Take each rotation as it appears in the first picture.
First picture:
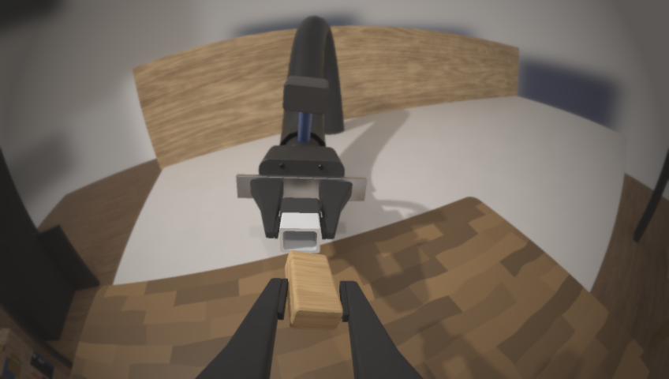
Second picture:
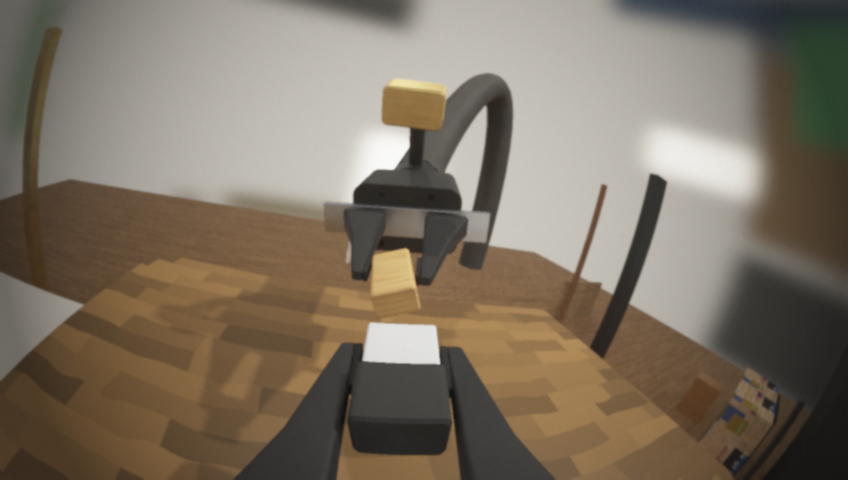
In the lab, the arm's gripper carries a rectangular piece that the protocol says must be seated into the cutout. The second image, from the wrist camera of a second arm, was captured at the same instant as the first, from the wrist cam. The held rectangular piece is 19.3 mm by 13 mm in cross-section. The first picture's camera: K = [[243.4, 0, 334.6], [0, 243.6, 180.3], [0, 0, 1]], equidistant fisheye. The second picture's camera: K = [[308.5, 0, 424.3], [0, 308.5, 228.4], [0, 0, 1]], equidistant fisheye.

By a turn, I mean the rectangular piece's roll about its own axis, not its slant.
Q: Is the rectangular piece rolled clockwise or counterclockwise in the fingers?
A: Clockwise
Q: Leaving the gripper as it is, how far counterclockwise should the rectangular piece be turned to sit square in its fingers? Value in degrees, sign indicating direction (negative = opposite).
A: 13.8
